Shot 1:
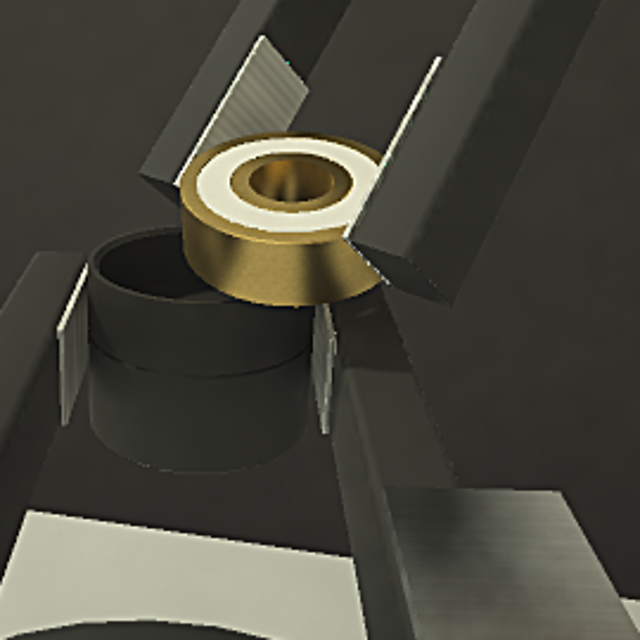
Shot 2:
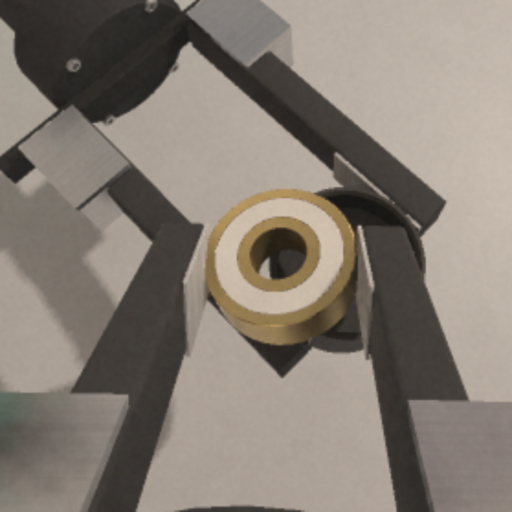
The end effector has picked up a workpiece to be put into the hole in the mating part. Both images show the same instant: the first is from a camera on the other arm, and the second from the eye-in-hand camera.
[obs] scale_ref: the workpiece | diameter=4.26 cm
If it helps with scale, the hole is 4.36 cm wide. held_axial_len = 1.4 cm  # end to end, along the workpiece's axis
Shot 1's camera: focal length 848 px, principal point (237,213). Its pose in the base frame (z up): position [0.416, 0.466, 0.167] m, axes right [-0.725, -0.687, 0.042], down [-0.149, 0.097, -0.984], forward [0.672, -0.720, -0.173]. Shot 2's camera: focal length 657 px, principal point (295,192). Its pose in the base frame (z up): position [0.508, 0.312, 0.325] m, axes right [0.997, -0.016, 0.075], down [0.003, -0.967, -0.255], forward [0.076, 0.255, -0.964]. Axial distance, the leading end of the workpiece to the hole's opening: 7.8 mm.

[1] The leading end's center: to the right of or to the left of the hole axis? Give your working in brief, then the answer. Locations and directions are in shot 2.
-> Leading end at (286,274), hole at (347,260)
Gap along the axis ≈ 7.8 mm
Pushed straight in, it lands at (286,280)
Its miss has a component of 60.6 px to the left
Scale that way ≈ 3.28 px/mm
Offset = 60.6 / 3.28 = 18.5 mm
Final answer: Left

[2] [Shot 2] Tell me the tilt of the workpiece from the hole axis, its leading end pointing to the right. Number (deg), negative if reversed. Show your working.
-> Leading end at (286,274)
10 mm back along its center line: (280,258)
If it were straight, that would be at (285,266)
The difference has a component of 5.2 px to the left
At about 3.58 px/mm, that's 5.2 / 3.58 = 1.5 mm
Its tail end leans asin(1.5 / 10) = 9° that way, so its leading end points to the right
Final answer: 9

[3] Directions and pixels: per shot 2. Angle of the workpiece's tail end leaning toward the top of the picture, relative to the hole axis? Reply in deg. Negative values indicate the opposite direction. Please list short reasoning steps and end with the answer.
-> Leading end at (286,274)
10 mm back along its center line: (280,258)
If it were straight, that would be at (285,266)
The difference has a component of 7.9 px toward the top of the picture
At about 3.5 px/mm, that's 7.9 / 3.5 = 2.3 mm
Its tail end leans asin(2.3 / 10) = 13° that way, so its leading end points toward the bottom of the picture
Final answer: 13

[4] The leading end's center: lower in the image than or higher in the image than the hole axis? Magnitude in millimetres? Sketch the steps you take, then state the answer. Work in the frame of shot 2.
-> Leading end at (286,274), hole at (347,260)
Gap along the axis ≈ 7.8 mm
Pushed straight in, it lands at (286,280)
Its miss has a component of 19.8 px toward the bottom of the picture
Scale that way ≈ 3.21 px/mm
Offset = 19.8 / 3.21 = 6.2 mm
Final answer: Lower, 6.2 mm
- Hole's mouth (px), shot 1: (203,259)
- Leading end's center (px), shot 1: (290,239)
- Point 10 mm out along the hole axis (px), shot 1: (204,213)
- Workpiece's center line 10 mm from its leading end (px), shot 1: (291,196)
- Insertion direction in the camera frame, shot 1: [-0.04, 0.96, 0.29]
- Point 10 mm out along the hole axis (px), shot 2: (349,252)
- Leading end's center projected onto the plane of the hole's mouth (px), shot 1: (288,276)

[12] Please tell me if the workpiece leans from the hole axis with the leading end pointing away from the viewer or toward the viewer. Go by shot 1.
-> Away
